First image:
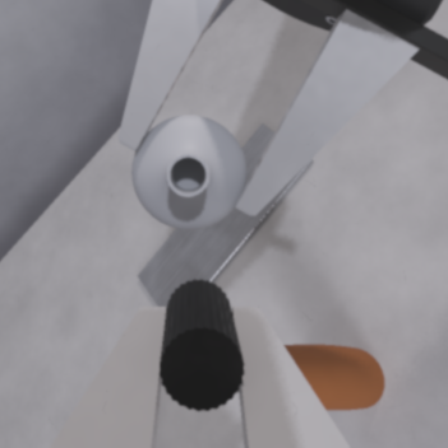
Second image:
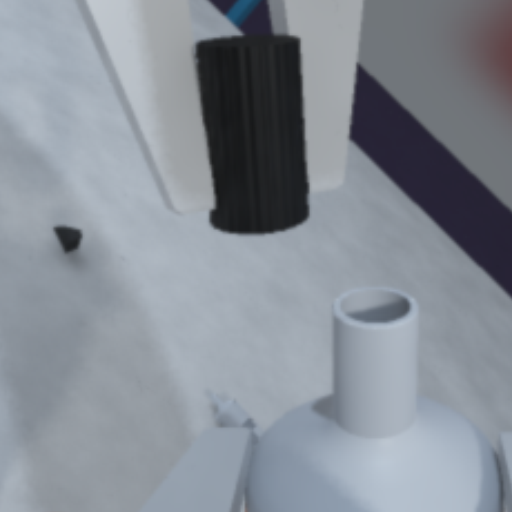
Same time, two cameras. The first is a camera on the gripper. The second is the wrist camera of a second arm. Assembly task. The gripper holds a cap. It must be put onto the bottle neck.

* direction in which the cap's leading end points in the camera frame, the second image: [0.04, 0.97, 0.23]
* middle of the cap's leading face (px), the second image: (259, 217)
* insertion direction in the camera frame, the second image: [0.00, 0.96, 0.27]
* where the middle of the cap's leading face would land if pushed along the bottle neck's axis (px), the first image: (198, 310)
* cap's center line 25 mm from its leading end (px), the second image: (249, 55)
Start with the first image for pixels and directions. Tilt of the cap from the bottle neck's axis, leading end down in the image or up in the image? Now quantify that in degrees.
up, 3 degrees
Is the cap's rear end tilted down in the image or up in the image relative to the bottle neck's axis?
down
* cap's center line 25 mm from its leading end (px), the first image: (201, 363)
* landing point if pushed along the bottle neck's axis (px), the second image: (260, 221)
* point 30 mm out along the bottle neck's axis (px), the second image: (377, 62)
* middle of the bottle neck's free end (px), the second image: (375, 305)
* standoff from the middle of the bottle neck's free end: 0.6 mm
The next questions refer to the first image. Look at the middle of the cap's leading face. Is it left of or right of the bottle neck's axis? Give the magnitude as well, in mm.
right, 2.5 mm
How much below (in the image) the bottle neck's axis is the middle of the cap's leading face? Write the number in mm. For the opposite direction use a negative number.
32.0
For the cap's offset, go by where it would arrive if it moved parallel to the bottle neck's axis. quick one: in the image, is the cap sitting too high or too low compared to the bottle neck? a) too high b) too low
b
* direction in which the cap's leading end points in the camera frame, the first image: [0.00, -0.02, 1.00]
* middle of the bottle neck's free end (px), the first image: (188, 175)
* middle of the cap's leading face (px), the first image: (198, 310)
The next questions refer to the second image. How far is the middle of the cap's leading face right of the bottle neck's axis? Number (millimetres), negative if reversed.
-15.5
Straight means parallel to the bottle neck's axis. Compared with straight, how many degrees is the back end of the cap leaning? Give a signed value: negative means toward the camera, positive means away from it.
+3°
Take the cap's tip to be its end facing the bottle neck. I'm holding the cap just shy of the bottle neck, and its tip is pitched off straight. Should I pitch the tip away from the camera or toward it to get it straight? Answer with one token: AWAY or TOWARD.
AWAY
